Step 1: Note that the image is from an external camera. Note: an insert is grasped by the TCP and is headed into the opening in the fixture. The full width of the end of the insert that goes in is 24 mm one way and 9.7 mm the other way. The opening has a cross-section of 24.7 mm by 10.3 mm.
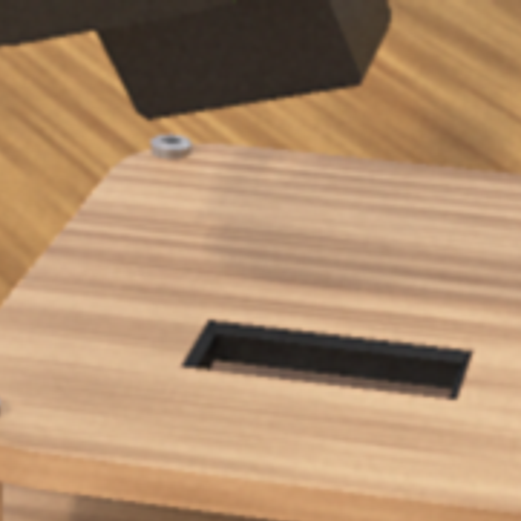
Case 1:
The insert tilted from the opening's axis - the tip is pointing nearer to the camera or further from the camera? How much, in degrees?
Further, 14°
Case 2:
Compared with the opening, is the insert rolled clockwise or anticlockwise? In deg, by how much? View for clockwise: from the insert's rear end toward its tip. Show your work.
Across its tip, its midline runs from (164, 91) to (375, 55)
Matched to the opening, that would run from (158, 104) to (380, 42)
So it's rolled about 11° clockwise
Answer: Clockwise, 11°
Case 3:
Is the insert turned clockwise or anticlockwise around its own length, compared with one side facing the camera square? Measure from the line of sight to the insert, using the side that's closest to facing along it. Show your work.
Across its tip, its midline runs from (164, 91) to (375, 55)
Square to the camera, that would run from (158, 127) to (377, 19)
So it's rolled about 32° clockwise
Answer: Clockwise
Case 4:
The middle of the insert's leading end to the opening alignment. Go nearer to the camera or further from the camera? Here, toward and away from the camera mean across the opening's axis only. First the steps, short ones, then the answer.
Tip at (267, 74), opening at (328, 358)
Gap along the axis ≈ 25.1 mm
Pushed straight in, it lands at (256, 324)
Its miss has a component of 30.9 px further from the camera
Scale that way ≈ 4.0 px/mm
Offset = 30.9 / 4.0 = 7.7 mm
Answer: Nearer
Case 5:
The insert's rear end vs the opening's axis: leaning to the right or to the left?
Left
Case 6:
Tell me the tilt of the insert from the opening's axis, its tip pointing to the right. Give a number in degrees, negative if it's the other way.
24
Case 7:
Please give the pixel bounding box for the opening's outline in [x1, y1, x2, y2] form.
[192, 324, 462, 395]
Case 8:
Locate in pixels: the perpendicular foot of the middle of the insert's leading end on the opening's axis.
(344, 102)
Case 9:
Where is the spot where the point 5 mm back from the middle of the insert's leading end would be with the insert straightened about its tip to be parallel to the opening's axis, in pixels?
(269, 20)
